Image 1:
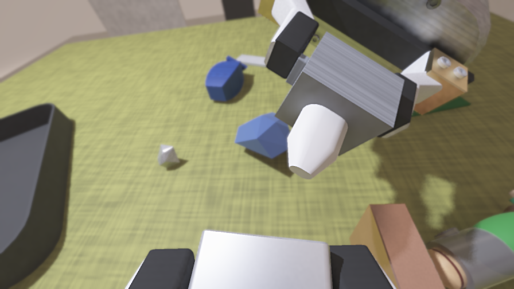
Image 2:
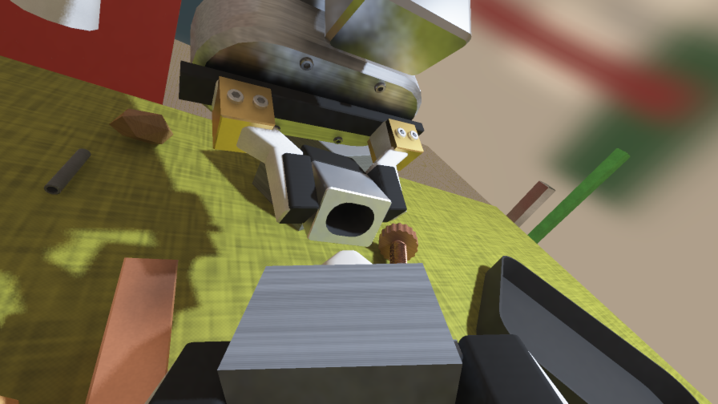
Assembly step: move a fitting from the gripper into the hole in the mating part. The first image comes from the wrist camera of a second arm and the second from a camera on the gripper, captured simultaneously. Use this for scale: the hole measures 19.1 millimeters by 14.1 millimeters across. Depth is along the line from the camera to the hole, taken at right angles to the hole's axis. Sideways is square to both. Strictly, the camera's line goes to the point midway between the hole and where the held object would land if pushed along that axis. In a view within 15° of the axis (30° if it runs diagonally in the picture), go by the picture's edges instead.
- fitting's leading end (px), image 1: (300, 172)
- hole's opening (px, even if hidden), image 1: (266, 243)
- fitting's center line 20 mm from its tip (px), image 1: (321, 125)
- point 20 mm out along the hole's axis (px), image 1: (272, 171)
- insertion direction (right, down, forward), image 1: [-0.11, 0.83, -0.55]
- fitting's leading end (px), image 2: (347, 258)
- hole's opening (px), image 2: (350, 220)
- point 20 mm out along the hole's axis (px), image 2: (372, 256)
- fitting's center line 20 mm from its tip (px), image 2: (346, 308)
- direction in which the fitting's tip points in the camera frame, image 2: [-0.02, -0.38, 0.92]
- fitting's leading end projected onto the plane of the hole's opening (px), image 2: (328, 219)
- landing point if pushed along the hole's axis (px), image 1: (300, 247)
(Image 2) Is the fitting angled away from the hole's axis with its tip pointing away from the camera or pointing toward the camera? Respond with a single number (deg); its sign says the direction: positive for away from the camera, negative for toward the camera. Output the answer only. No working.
16
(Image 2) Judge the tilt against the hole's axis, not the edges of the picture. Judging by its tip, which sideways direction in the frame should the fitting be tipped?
Left
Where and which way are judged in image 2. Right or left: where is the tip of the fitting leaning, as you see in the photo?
right
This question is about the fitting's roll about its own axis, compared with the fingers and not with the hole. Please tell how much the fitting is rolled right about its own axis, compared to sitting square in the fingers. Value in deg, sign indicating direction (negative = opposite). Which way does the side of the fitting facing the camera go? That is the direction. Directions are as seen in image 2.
0
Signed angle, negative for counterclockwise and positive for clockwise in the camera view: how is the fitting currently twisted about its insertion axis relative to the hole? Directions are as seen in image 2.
-23°
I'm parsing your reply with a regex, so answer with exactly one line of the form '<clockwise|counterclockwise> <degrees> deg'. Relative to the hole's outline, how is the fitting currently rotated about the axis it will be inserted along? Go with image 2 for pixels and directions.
counterclockwise 23 deg
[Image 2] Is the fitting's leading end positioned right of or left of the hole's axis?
left
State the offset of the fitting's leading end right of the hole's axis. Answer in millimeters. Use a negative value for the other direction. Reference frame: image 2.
-7
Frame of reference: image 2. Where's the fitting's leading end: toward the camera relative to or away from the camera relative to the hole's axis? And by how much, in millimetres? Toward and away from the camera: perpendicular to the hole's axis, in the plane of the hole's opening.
5 mm toward
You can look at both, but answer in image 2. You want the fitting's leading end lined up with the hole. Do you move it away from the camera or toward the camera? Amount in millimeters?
5 mm away
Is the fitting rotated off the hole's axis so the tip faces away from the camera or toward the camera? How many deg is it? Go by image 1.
1° away
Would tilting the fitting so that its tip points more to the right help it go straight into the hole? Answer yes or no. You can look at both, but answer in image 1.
yes
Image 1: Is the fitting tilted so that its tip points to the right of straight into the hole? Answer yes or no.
no
